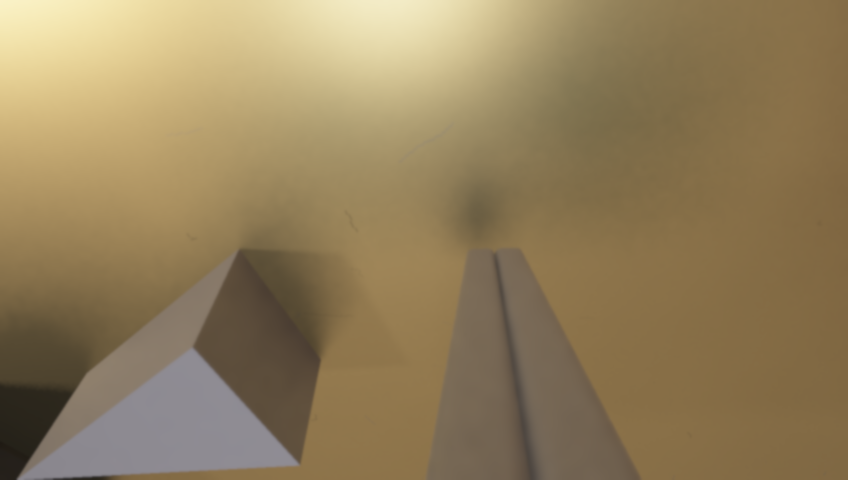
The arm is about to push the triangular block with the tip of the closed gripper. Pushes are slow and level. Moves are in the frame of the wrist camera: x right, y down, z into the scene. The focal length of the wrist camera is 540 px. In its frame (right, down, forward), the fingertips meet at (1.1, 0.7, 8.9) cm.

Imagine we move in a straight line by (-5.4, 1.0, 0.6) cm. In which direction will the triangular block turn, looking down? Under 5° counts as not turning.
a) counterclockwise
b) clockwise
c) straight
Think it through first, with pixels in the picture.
The push goes from (491, 282) to (179, 336).
In the picture, it goes mostly left.
The center of mass is at (193, 378). Projected to the push's height, it's at (194, 374).
The push's line passes above the center of mass.
Pushing left, above the center of mass, turns it counterclockwise.
Answer: a
